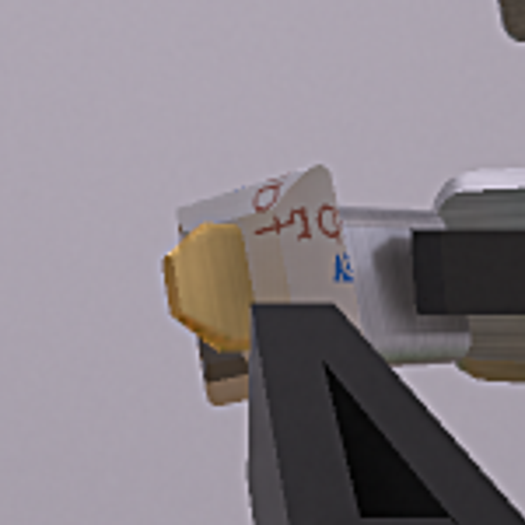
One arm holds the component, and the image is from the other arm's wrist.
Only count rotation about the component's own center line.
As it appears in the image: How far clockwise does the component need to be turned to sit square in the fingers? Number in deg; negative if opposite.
+11
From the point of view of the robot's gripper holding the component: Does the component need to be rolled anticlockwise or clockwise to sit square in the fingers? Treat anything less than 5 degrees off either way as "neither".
Anticlockwise
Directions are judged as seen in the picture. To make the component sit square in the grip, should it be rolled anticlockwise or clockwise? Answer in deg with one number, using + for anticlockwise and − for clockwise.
-11
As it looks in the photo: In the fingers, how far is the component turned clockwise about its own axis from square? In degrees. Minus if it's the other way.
-11
